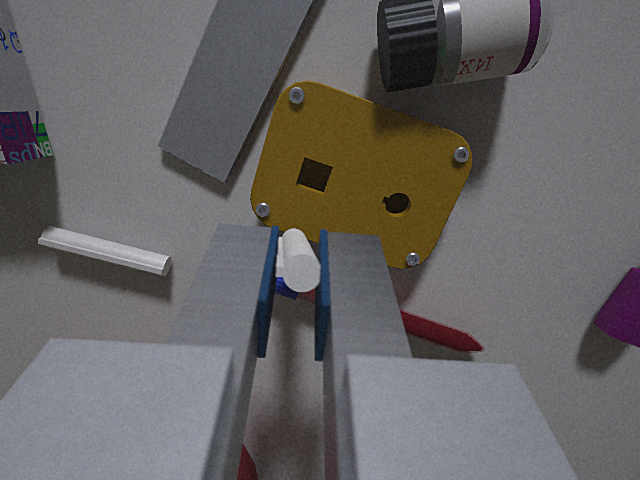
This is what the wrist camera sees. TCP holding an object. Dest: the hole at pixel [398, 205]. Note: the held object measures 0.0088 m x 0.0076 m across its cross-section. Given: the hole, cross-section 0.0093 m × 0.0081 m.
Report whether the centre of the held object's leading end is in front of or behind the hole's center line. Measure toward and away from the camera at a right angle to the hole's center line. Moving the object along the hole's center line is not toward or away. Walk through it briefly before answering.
Leading end at (293, 240), hole at (398, 205)
Gap along the axis ≈ 9.3 mm
Pushed straight in, it lands at (296, 230)
Its miss has a component of 10.5 px away from the viewer
Scale that way ≈ 2.94 px/mm
Offset = 10.5 / 2.94 = 3.6 mm
Answer: Behind
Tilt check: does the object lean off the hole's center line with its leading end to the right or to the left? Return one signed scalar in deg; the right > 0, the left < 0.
-9
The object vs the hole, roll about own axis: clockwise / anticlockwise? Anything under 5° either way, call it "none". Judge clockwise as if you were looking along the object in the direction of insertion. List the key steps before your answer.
Across its leading end, its midline runs from (279, 239) to (308, 241)
Matched to the hole, that would run from (280, 236) to (307, 245)
So it's rolled about 14° anticlockwise
Answer: Anticlockwise
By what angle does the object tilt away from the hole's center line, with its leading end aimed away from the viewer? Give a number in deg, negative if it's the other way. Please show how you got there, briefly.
Leading end at (293, 240)
30 mm back along its center line: (298, 259)
If it were straight, that would be at (282, 285)
The difference has a component of 22.0 px toward the viewer
At about 3.96 px/mm, that's 22.0 / 3.96 = 5.6 mm
Its back end leans asin(5.6 / 30) = 11° that way, so its leading end points away from the viewer
Answer: +11
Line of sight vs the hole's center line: 18°
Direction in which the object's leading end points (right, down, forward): [-0.11, -0.14, 0.98]
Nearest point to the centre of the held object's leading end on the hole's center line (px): (403, 213)
